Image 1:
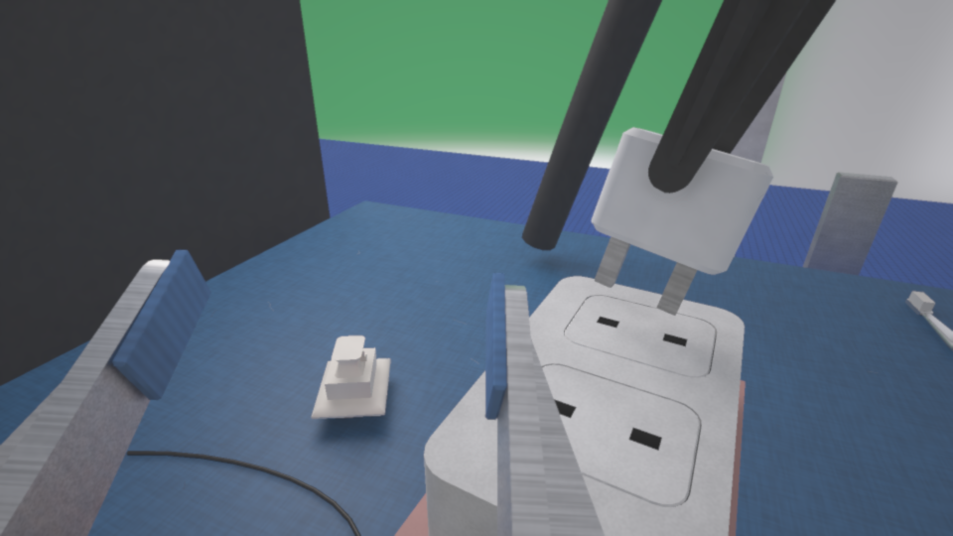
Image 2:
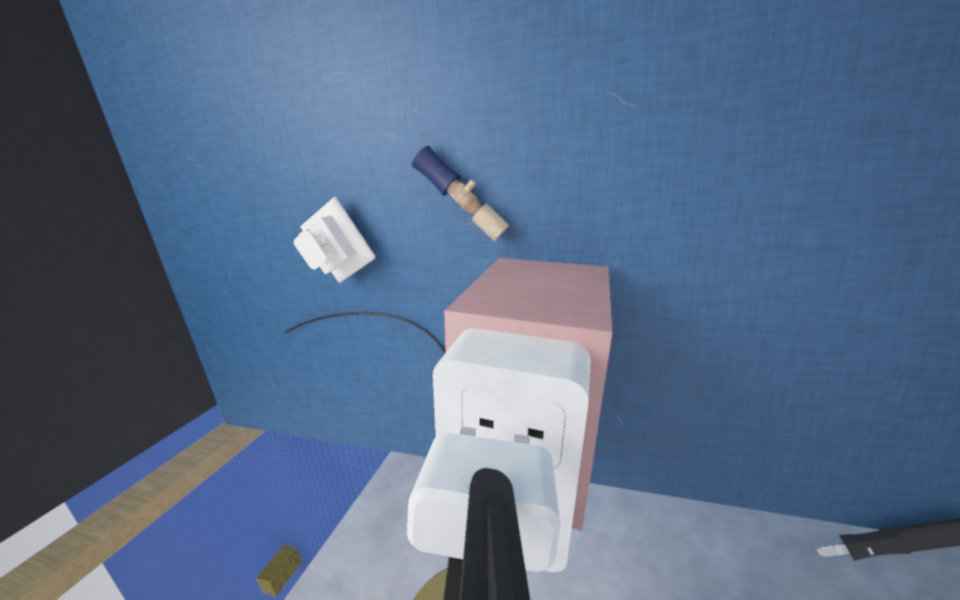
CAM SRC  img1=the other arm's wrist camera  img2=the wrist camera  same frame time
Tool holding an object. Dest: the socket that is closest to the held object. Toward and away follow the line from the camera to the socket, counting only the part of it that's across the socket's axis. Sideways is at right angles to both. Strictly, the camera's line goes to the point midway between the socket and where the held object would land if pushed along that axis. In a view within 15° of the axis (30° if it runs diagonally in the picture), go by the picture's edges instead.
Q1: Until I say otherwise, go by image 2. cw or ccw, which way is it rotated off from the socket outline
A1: cw

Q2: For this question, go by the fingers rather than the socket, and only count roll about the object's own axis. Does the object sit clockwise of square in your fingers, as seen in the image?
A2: No

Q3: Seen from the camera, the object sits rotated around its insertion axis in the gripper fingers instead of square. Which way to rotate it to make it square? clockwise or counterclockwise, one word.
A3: clockwise

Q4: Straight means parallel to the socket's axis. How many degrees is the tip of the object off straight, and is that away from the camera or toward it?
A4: 12°, away from the camera

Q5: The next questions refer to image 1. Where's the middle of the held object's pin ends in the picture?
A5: (634, 296)

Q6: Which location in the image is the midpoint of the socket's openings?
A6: (640, 330)

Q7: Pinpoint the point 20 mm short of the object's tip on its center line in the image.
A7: (657, 242)

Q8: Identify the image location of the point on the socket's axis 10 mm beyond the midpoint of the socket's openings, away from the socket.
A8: (645, 305)

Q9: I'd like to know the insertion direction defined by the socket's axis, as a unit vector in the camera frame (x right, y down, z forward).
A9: [0.00, 0.89, 0.46]

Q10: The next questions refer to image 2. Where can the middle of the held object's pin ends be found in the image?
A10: (494, 434)

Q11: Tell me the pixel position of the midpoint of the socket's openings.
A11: (510, 428)

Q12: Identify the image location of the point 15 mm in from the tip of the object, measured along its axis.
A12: (491, 456)

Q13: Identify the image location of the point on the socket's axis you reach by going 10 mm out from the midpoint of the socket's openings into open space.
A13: (505, 444)

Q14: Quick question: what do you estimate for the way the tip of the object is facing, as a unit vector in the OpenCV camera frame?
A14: [0.12, -0.19, 0.98]

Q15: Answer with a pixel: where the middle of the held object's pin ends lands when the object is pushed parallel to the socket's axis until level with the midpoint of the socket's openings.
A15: (500, 419)

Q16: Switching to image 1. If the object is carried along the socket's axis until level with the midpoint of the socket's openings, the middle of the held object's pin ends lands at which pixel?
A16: (629, 321)
